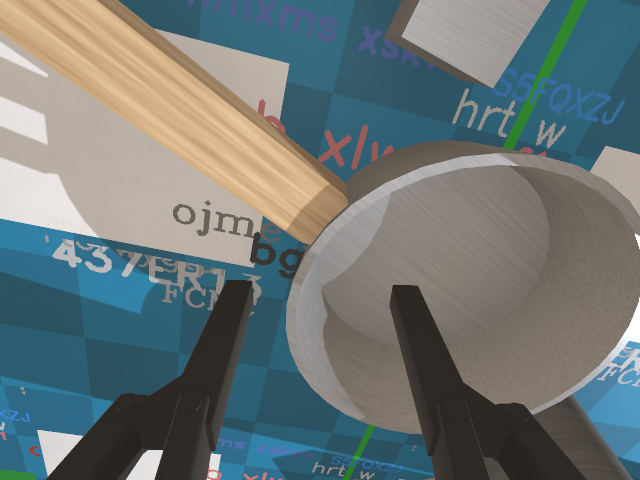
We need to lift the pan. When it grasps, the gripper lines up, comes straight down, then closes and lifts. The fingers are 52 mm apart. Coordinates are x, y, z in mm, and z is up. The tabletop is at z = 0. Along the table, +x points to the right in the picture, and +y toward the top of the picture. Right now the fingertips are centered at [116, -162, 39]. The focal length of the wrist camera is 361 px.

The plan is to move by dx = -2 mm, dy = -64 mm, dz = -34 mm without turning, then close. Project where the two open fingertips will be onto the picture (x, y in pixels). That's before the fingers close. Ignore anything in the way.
[269, 348] and [364, 351]

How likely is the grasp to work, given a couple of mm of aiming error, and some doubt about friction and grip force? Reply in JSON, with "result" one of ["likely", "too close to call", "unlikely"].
{"result": "unlikely"}
